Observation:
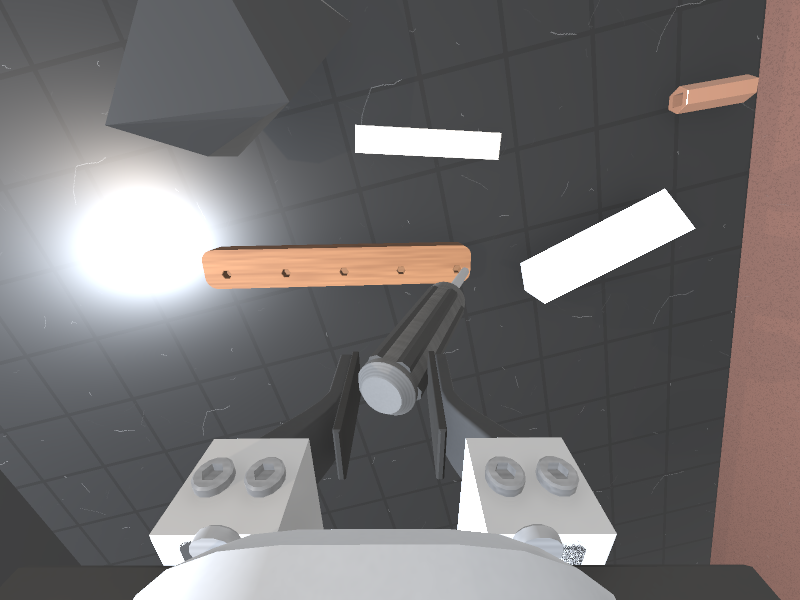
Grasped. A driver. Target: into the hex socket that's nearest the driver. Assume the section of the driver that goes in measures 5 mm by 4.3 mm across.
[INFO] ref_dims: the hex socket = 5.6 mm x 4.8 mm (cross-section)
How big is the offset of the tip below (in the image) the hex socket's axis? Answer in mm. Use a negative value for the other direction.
-4

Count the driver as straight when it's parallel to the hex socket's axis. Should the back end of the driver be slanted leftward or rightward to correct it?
It should be slanted rightward.

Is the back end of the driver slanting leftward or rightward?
It slants leftward.

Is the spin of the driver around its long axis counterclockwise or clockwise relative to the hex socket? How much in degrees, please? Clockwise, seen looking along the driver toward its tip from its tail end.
Unclear from this view: probably between 15 degrees clockwise and 16 degrees counterclockwise. A closer look or another angle would help.

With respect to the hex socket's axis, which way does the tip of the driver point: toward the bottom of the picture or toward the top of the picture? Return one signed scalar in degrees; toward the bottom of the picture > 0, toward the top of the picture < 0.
-5

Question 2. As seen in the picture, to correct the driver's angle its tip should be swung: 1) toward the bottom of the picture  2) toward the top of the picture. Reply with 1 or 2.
1

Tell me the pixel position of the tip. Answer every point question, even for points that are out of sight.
(465, 271)

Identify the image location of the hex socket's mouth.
(457, 269)

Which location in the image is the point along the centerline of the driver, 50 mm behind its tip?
(442, 305)

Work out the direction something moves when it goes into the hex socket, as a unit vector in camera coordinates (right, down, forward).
[-0.06, -0.31, 0.95]

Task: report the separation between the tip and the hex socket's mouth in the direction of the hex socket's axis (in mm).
20 mm

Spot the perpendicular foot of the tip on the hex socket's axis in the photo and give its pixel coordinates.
(465, 277)

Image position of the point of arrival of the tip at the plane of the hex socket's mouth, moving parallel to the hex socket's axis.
(457, 263)
